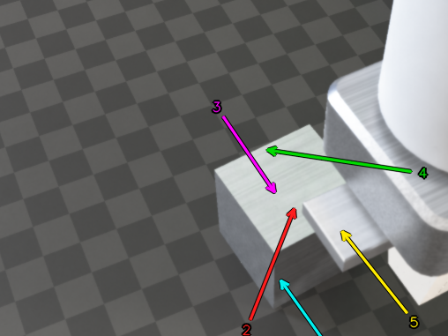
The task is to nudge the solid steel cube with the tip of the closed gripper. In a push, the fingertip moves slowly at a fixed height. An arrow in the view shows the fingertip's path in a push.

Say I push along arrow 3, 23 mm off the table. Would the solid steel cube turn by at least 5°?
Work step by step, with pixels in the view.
The push goes from [223, 117] to [274, 191].
In the view, it goes mostly down.
The center of mass is at [291, 217].
The push's line passes through the center of mass.
Pushing down, through the center of mass, slides it with almost no turn.
Answer: No
